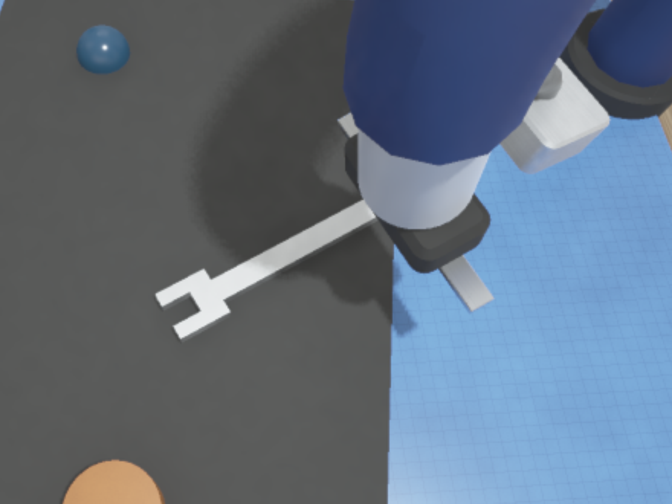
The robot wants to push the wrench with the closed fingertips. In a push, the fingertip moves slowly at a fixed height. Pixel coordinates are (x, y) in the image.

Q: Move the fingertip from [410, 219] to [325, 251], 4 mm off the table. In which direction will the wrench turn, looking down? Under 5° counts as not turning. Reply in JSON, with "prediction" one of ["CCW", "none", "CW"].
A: {"prediction": "none"}
